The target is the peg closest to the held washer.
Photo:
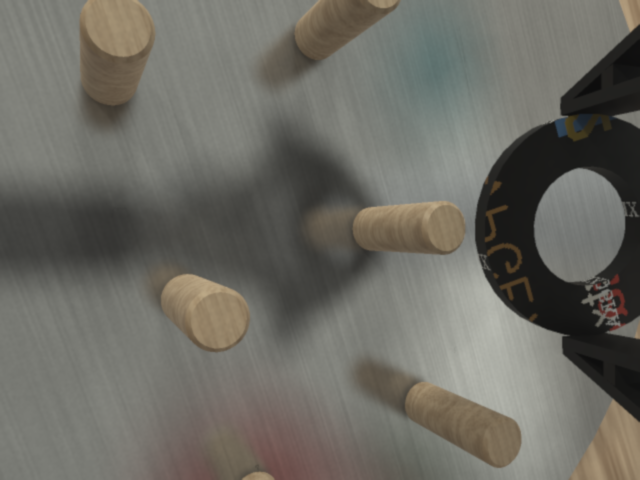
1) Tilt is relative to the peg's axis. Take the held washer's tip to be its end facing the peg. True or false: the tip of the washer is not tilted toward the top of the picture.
False

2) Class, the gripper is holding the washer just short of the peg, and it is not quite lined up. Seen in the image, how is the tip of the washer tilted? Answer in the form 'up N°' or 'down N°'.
up 3°

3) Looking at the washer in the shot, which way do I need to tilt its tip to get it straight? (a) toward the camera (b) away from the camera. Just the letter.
a

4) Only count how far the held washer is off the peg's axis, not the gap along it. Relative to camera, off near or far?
Far

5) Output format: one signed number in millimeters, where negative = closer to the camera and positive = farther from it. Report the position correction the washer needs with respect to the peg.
-17.5
